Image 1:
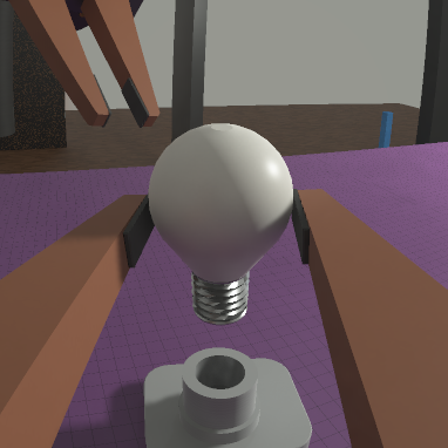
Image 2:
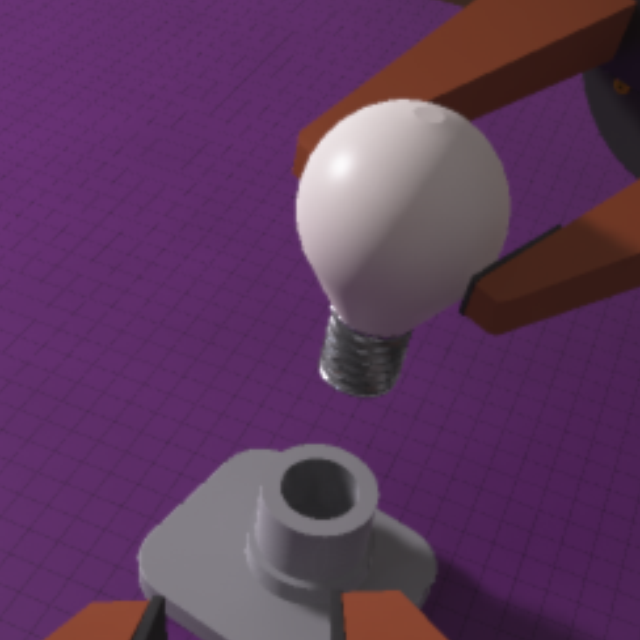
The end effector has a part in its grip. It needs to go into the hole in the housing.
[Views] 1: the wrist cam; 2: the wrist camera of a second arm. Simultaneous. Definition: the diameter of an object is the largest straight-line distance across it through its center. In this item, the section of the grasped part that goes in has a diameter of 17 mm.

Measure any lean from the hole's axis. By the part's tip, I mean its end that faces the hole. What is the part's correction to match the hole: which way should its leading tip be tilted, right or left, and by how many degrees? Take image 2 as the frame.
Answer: Right, 3 degrees

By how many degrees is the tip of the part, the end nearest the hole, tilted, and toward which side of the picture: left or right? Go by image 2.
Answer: 3° to the left

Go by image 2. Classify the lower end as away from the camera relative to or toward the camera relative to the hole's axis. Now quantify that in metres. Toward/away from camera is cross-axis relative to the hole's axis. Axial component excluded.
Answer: away, 0.0046 m

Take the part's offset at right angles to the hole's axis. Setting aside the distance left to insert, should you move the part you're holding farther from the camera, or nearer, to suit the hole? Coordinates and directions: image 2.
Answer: Nearer

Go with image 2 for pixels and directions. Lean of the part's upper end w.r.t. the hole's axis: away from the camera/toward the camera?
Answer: away
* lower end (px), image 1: [220, 308]
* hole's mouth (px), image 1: [219, 371]
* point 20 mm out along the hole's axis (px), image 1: [220, 330]
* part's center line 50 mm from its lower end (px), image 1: [221, 156]
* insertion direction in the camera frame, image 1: [-0.05, 0.98, 0.21]
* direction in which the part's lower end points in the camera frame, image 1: [-0.04, 0.96, 0.29]
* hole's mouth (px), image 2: [319, 488]
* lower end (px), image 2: [357, 372]
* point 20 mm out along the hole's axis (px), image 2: [330, 429]
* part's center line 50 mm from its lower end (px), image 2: [417, 156]
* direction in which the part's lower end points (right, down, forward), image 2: [-0.18, 0.69, 0.70]
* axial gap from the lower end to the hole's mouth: 0.0336 m
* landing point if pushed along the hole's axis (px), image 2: [337, 476]
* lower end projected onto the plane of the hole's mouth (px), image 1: [218, 382]
